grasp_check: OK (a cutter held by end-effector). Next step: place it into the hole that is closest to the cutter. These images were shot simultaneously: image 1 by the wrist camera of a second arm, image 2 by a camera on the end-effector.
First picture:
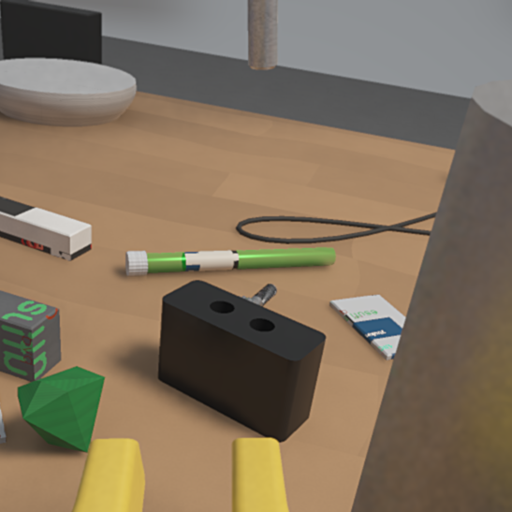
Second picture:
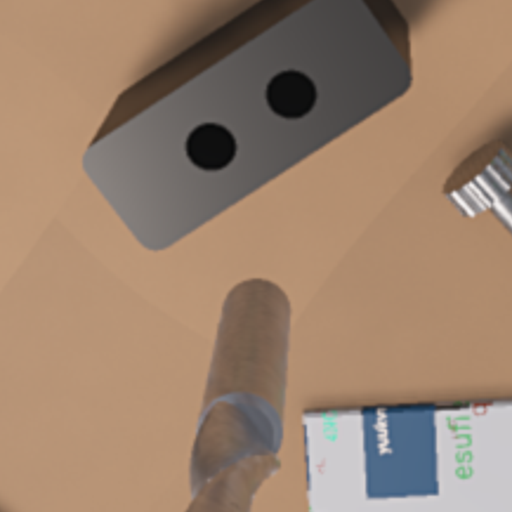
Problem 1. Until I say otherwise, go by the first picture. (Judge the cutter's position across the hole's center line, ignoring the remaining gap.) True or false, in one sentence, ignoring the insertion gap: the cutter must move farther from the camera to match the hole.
False, it must not move farther from the camera.

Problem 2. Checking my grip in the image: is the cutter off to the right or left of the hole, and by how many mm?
Right, 4 mm

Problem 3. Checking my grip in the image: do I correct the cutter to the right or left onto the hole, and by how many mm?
Left, 4 mm

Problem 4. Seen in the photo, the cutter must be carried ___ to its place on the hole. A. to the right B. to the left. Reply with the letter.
B

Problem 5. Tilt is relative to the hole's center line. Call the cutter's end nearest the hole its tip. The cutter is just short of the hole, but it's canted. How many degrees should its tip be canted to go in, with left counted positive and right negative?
+7°
